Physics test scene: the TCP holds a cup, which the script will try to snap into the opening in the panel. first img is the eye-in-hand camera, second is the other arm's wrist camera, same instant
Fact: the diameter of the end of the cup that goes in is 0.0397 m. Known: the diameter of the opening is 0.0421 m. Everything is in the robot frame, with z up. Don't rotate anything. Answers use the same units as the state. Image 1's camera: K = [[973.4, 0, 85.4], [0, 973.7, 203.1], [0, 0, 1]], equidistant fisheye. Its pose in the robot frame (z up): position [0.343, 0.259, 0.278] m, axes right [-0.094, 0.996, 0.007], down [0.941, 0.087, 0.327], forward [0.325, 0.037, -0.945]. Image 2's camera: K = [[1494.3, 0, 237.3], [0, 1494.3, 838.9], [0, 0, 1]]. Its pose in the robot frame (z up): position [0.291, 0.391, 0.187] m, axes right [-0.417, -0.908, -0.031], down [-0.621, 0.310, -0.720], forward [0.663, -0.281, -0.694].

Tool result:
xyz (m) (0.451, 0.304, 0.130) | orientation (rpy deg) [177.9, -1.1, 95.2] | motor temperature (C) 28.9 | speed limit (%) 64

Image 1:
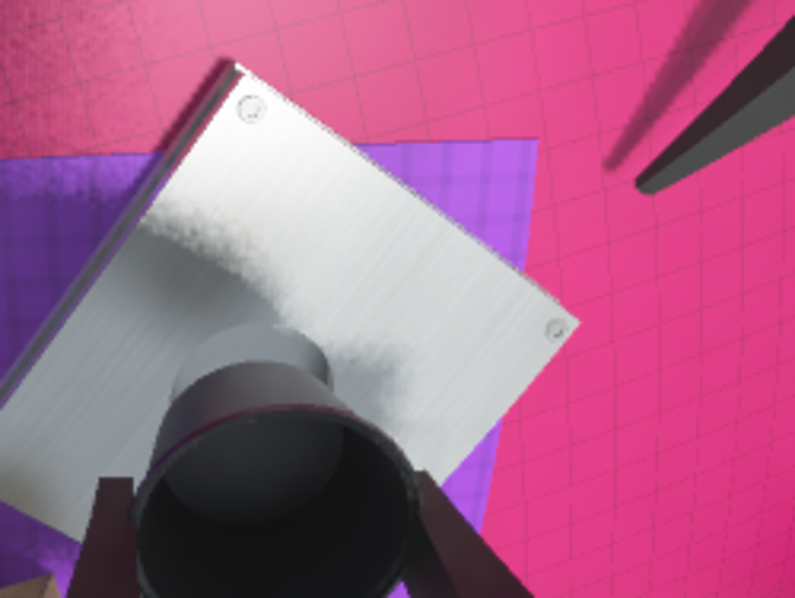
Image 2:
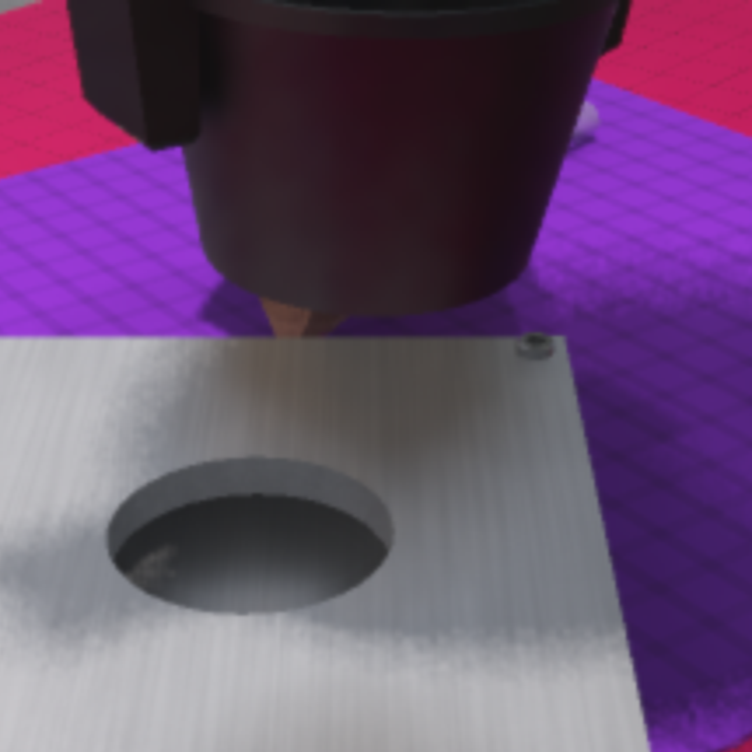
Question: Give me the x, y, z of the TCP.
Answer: (0.451, 0.304, 0.130)
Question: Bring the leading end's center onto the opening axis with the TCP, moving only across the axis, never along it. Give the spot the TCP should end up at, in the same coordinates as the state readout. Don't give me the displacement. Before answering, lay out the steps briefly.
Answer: Now at (0.451, 0.304, 0.130)
Move by (0.014, 0.010, 0.000)
x: 0.451 + 0.014 = 0.465
y: 0.304 + 0.010 = 0.314
z: 0.130 + 0.000 = 0.130
So: (0.465, 0.314, 0.130)
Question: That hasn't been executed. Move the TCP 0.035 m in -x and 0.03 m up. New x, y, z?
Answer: (0.416, 0.304, 0.160)
